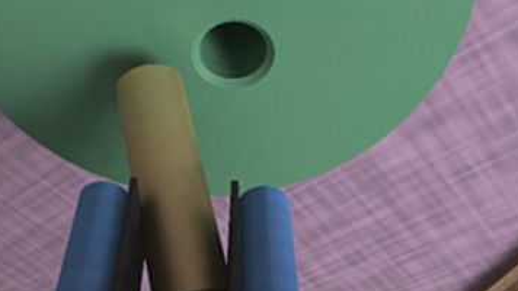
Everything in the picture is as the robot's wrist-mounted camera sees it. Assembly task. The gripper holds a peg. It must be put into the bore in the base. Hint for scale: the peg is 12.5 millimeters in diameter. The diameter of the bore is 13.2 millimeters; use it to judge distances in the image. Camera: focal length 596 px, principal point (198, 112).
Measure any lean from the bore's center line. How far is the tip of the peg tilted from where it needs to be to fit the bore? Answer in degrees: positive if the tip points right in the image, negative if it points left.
-15.5°

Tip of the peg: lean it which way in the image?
Right

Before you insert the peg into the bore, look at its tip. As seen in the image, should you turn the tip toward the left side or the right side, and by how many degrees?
The right side, 15.5 degrees

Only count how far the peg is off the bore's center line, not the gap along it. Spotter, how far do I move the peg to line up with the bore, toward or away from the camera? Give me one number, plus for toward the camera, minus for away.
+4.5 mm

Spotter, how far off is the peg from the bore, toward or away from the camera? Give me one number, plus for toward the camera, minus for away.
-4.5 mm

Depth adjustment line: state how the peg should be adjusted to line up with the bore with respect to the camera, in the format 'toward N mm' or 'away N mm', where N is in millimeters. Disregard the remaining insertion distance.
toward 4.5 mm

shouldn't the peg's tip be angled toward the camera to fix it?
no

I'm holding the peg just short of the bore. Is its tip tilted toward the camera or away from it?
Toward the camera.

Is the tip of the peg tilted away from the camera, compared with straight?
No

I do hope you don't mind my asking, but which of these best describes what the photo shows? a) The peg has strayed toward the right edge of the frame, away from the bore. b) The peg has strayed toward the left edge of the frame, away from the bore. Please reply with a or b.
b

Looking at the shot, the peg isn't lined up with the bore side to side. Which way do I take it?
Right

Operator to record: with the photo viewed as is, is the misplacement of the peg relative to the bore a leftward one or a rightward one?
Leftward
